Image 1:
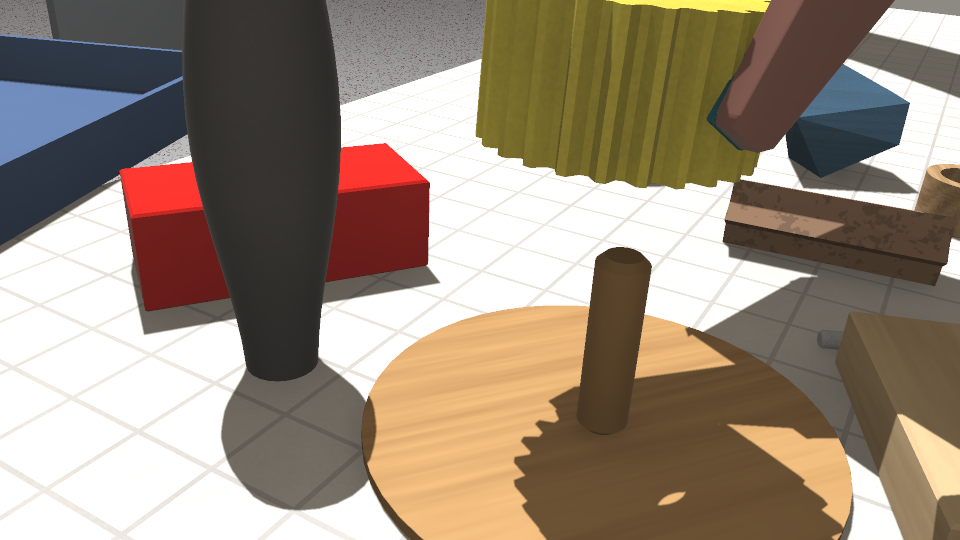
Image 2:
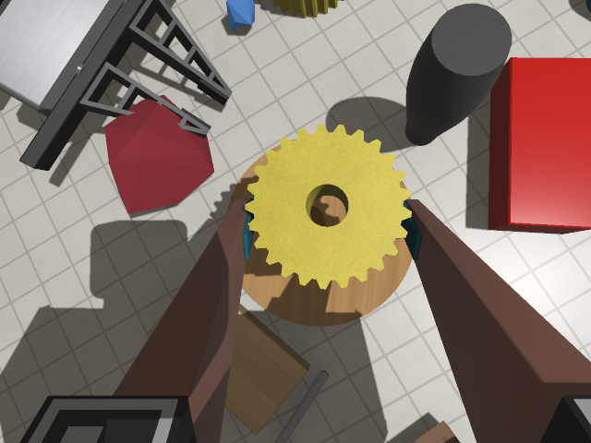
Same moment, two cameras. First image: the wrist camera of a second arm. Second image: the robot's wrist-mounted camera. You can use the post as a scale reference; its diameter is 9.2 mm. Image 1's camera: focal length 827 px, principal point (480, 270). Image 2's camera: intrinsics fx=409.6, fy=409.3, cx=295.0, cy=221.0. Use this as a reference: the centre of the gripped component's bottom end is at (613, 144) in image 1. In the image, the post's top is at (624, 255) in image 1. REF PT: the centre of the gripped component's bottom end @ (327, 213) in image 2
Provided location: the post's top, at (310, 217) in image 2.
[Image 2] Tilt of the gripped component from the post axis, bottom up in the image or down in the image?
up

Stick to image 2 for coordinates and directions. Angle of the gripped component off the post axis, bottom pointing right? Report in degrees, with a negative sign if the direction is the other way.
-1

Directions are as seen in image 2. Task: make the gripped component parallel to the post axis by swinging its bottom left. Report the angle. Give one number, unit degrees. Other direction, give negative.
-1

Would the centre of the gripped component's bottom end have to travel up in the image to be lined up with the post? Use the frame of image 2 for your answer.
yes

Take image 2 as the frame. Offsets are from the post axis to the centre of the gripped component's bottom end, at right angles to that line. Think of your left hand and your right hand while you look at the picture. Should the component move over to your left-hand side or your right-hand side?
It should move over to the left-hand side.

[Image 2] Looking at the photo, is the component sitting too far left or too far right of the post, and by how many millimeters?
Too far right, 7.2 mm
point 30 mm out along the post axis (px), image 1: (650, 71)
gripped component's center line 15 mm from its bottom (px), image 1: (627, 49)
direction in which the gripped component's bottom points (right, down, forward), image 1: [-0.08, 0.91, 0.40]
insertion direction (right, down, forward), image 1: [-0.05, 0.89, 0.45]
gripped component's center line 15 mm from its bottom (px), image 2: (327, 208)
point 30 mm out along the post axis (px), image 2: (301, 204)
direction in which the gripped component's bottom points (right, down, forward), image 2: [0.09, 0.07, 0.99]
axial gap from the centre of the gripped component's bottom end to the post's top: 16.5 mm
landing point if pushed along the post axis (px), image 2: (329, 219)
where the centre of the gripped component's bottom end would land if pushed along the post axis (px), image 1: (601, 237)

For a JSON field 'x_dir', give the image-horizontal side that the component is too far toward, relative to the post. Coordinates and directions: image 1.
left
